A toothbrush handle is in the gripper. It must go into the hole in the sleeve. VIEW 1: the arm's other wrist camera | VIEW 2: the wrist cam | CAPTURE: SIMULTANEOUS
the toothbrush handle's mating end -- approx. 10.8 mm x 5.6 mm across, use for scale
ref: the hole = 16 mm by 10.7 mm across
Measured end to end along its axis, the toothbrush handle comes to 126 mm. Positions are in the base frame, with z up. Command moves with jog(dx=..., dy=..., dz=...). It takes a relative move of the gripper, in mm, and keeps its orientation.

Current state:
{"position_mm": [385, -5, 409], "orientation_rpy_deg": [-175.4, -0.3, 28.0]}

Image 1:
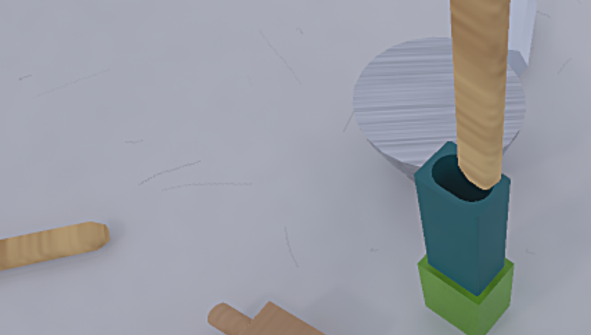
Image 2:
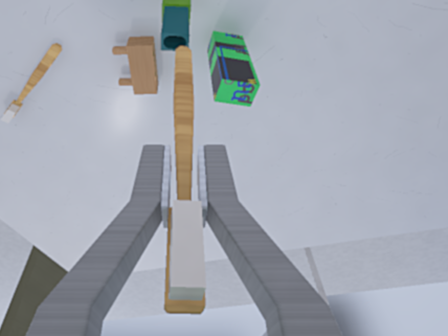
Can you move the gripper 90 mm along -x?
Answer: jog(dx=-90, dy=0, dz=0)

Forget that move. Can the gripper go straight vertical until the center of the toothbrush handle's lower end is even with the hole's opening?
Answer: jog(dx=0, dy=0, dz=-5)
